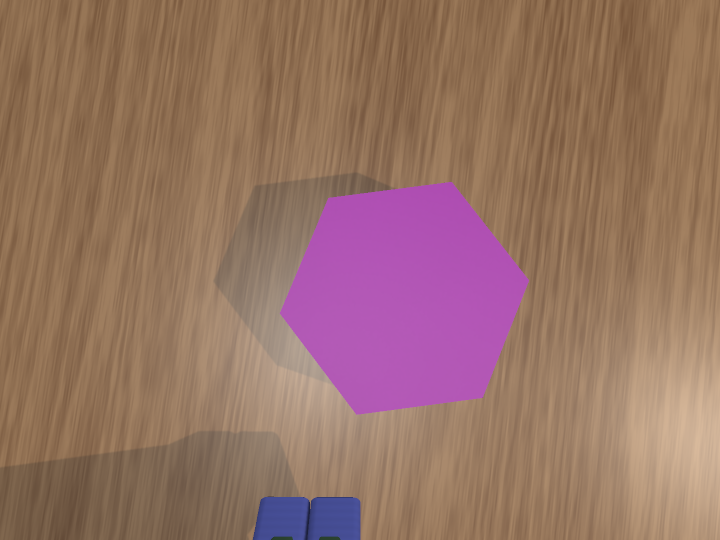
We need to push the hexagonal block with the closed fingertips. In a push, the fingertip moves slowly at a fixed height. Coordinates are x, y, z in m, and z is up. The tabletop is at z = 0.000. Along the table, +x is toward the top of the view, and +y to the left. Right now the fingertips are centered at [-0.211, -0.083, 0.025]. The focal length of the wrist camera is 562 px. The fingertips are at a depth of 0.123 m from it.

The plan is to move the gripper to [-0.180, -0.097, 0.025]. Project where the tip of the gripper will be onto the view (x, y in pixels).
[371, 384]

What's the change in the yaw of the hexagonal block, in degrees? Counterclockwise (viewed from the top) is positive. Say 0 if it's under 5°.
0

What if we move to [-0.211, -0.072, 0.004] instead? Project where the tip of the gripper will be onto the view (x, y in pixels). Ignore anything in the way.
[271, 494]

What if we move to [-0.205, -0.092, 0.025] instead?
[352, 500]
